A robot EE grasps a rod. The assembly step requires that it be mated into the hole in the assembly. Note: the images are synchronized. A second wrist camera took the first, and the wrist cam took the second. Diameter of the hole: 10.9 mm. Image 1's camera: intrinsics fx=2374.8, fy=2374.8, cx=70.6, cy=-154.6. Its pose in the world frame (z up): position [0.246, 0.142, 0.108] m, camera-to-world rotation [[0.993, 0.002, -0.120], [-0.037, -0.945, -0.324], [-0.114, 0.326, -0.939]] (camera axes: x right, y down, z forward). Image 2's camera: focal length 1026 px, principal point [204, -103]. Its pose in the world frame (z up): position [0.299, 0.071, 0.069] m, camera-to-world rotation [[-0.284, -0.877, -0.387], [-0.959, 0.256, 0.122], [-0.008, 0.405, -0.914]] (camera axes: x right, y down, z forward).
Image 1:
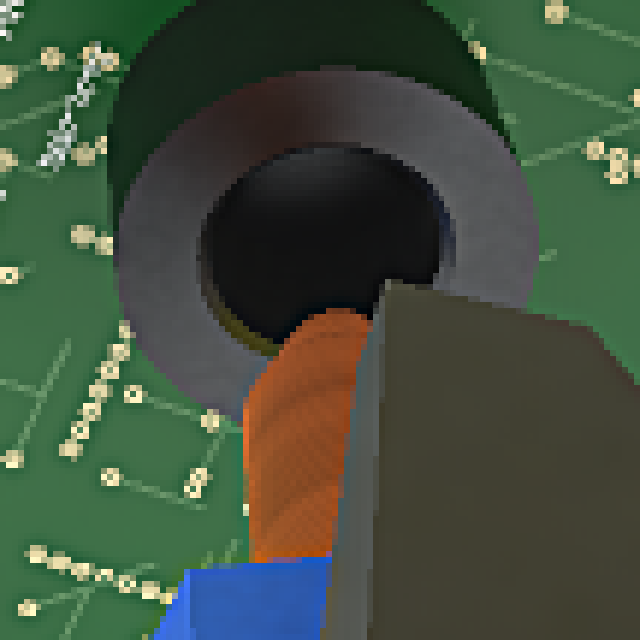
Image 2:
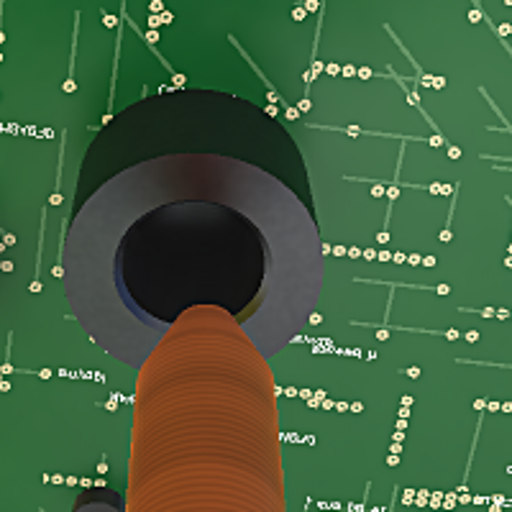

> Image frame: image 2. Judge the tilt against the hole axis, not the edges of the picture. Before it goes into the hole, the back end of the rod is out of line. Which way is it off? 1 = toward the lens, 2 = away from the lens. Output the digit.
2
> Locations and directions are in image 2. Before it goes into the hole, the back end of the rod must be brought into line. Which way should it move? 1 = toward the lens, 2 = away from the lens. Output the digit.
1
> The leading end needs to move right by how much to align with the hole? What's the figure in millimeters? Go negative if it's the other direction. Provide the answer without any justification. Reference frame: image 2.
-1
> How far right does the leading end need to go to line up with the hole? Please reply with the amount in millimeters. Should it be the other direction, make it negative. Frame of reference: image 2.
-1
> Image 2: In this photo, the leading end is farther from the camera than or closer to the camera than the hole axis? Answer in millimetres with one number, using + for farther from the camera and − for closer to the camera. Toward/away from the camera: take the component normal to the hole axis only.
0
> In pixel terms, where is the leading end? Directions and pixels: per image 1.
[337, 355]
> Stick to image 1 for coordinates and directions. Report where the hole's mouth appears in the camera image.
[326, 257]
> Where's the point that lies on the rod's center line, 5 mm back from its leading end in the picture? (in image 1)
[347, 422]
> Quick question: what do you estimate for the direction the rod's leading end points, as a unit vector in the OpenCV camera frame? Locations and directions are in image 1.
[0.02, -0.36, 0.93]
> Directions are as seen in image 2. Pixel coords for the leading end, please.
[205, 331]
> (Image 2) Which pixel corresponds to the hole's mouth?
[193, 270]
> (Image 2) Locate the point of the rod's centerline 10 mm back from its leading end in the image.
[205, 450]
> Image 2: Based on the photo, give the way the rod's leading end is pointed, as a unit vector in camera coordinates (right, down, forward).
[0.00, -0.31, 0.95]
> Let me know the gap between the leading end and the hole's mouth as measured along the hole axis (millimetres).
7 mm
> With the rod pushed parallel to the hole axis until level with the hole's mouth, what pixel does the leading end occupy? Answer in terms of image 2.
[204, 271]
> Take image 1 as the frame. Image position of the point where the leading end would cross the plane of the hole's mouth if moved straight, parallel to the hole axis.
[319, 272]
